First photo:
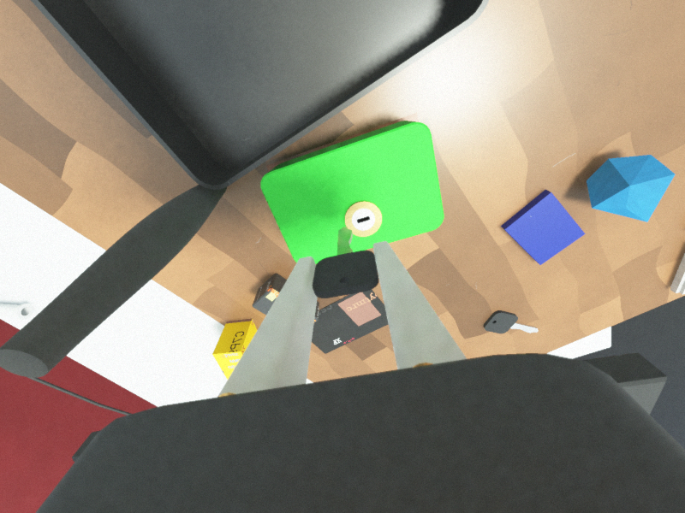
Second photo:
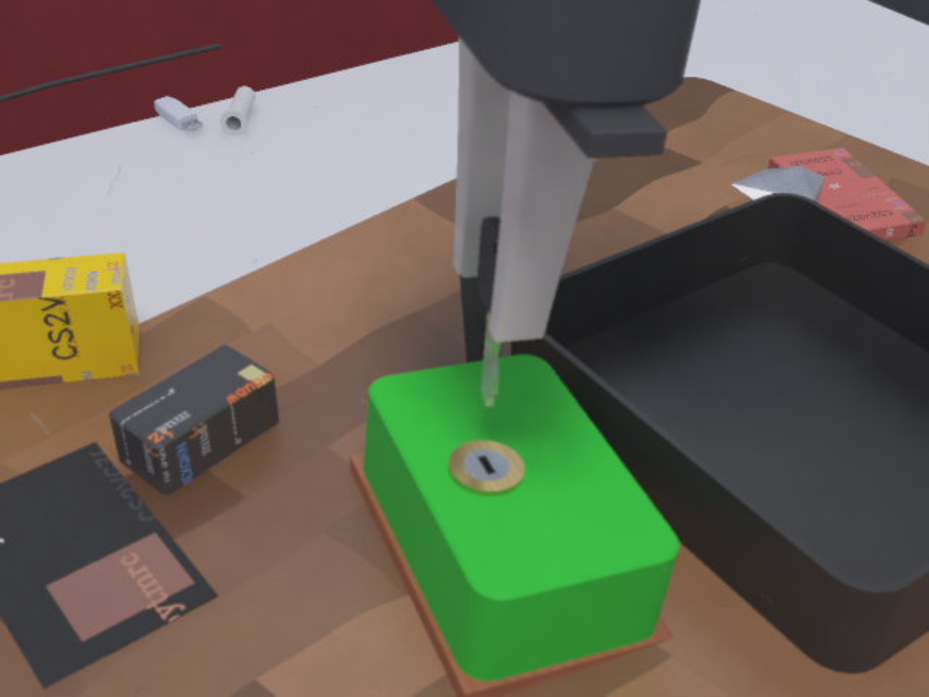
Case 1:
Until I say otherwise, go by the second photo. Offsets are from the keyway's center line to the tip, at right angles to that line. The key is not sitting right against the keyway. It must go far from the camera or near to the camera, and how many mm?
Near to the camera, by 10 mm.
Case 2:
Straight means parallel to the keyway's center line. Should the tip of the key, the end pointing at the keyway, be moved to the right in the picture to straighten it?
No
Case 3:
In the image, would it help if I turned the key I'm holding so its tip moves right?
No
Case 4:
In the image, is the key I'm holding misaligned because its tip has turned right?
Yes
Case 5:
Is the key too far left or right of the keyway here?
left
